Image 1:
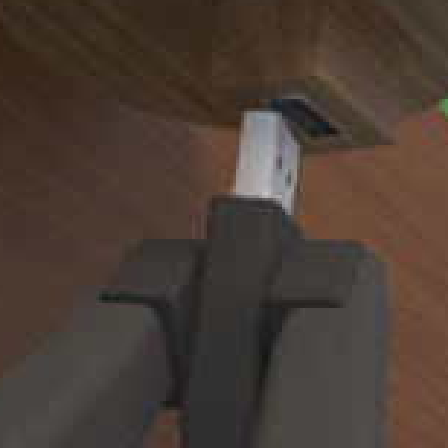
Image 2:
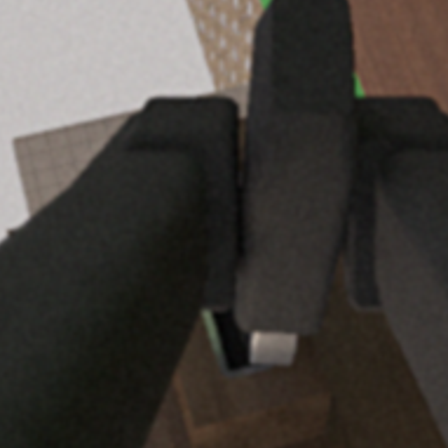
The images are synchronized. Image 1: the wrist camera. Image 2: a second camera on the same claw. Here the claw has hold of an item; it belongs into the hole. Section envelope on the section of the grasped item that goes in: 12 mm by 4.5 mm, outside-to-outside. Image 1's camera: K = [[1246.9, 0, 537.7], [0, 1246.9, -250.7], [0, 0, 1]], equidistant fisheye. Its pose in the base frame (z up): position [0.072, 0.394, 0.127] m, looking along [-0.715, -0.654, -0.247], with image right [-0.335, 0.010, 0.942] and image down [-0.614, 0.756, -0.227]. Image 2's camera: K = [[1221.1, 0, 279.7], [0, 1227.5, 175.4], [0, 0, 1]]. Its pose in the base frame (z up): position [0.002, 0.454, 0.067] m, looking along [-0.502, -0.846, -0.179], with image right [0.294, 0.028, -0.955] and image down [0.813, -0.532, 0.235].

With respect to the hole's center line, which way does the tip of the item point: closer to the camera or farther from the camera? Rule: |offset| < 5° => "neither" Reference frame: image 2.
neither
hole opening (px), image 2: (234, 316)
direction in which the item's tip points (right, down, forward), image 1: [0.04, -0.77, 0.64]
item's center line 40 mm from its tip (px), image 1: (232, 437)
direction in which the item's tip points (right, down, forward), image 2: [-0.07, 0.55, 0.83]
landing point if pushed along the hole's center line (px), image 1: (274, 117)
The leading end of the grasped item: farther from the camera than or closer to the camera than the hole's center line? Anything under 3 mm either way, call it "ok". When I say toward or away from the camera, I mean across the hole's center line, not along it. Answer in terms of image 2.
ok
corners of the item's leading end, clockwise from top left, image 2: (251, 265), (291, 266), (292, 365), (250, 363)
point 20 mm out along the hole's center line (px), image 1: (293, 266)
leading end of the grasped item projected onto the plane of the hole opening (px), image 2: (271, 320)
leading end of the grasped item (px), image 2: (271, 314)
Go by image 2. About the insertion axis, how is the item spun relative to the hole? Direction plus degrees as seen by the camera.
CW 17°
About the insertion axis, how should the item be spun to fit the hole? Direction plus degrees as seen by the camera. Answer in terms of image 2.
CCW 17°
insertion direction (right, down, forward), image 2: [-0.03, 0.53, 0.85]
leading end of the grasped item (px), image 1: (273, 129)
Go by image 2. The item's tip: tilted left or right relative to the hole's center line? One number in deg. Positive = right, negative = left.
-3
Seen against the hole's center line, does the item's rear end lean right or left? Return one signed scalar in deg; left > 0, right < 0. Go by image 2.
-3
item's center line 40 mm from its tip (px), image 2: (304, 95)
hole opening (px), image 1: (306, 118)
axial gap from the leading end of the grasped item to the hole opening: 1.7 mm
